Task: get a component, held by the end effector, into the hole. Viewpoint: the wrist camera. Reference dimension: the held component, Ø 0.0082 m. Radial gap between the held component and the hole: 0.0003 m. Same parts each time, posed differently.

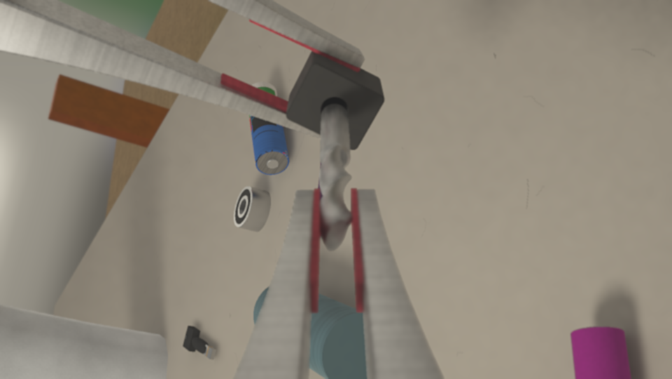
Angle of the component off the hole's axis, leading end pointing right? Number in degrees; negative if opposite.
0

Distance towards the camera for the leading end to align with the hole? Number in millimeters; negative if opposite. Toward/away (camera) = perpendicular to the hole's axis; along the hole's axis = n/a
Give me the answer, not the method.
0.0

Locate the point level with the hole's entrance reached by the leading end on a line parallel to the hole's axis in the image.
(334, 110)

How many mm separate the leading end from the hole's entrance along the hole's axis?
4.8 mm

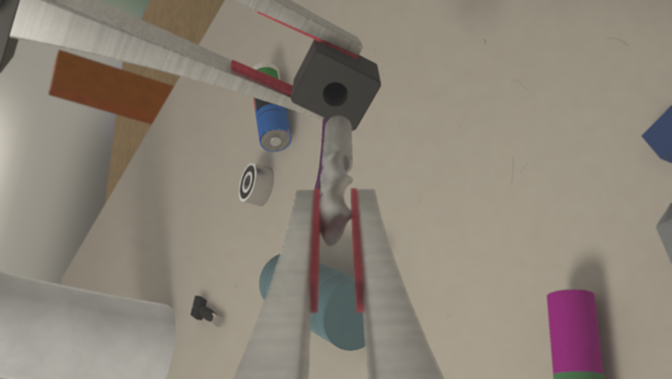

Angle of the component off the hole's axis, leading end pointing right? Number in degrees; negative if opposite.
1

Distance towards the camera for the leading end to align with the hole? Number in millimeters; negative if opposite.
1.1

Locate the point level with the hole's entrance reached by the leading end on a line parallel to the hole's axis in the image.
(337, 97)

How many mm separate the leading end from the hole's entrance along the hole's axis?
26.2 mm
